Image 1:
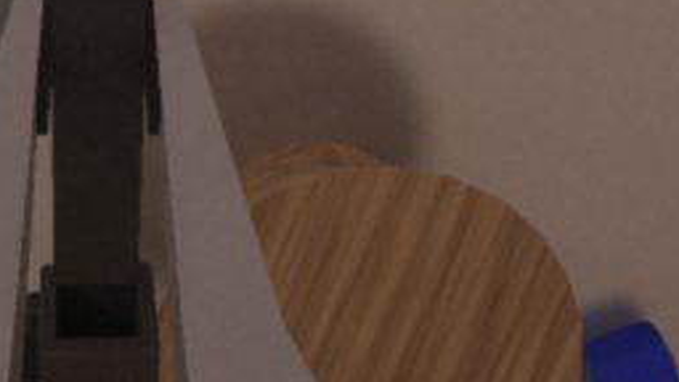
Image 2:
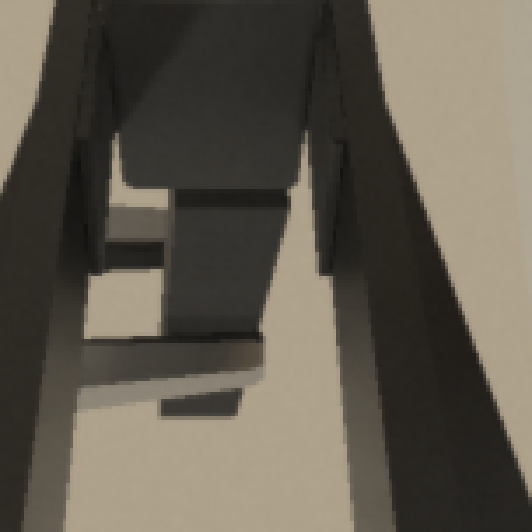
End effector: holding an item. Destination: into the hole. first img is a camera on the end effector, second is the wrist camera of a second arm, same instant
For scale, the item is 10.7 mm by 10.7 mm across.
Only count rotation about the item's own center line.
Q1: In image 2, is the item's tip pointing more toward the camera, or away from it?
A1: Toward
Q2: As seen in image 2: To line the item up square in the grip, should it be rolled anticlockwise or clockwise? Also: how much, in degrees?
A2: 0.0°
